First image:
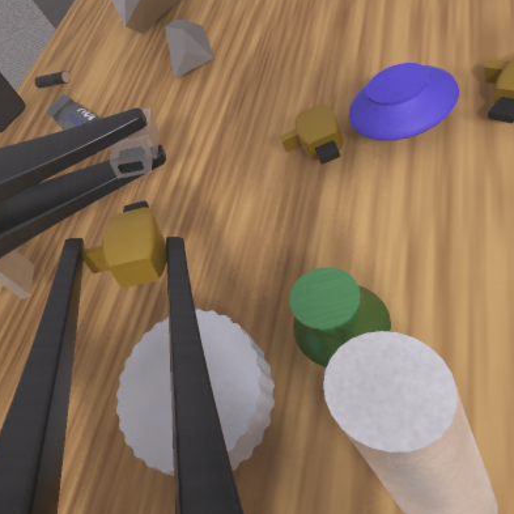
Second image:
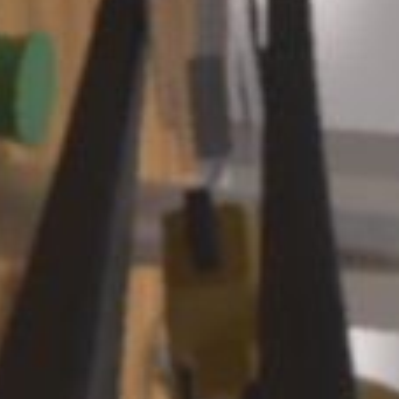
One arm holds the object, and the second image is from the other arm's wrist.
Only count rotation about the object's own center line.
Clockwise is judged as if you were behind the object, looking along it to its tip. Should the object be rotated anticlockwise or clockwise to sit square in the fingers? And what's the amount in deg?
18° clockwise
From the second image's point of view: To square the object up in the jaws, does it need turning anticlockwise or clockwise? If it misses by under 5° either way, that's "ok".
anticlockwise
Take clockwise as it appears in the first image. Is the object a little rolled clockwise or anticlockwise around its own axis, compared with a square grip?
anticlockwise
